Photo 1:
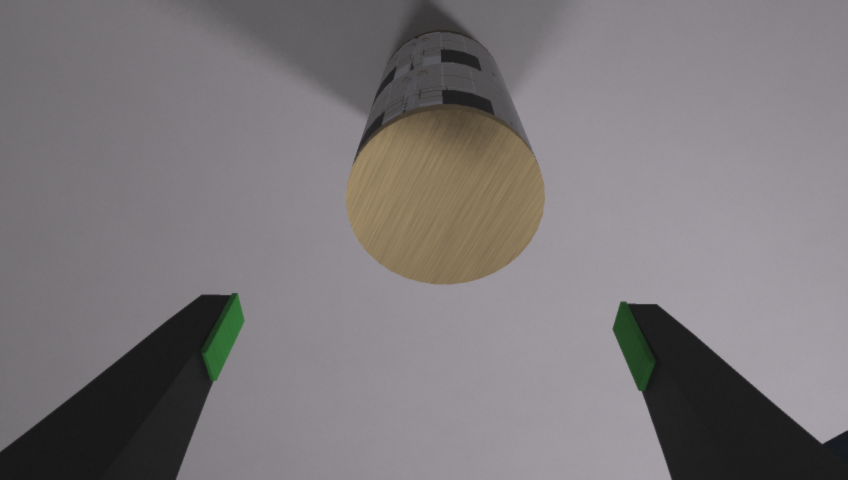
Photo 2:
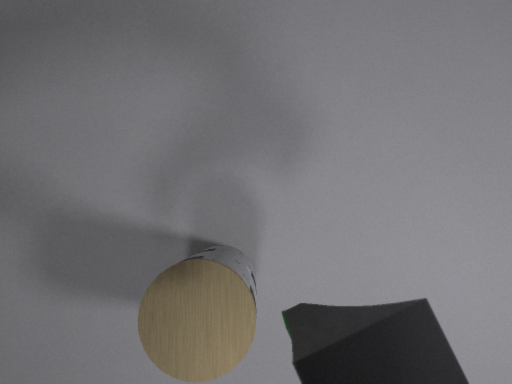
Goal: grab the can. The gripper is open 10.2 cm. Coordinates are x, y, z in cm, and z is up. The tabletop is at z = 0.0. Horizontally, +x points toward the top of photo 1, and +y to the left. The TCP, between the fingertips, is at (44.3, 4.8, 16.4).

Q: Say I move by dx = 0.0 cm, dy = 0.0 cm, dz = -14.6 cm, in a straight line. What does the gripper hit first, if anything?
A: The can

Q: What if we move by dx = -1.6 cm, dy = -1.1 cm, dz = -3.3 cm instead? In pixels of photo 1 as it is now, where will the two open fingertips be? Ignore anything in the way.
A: (315, 279) and (609, 285)

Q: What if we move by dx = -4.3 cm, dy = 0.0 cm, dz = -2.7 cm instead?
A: (289, 347) and (568, 353)

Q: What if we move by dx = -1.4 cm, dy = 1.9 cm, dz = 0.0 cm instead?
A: (186, 343) and (539, 351)

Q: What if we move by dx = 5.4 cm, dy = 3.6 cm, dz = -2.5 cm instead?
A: (93, 81) and (489, 88)
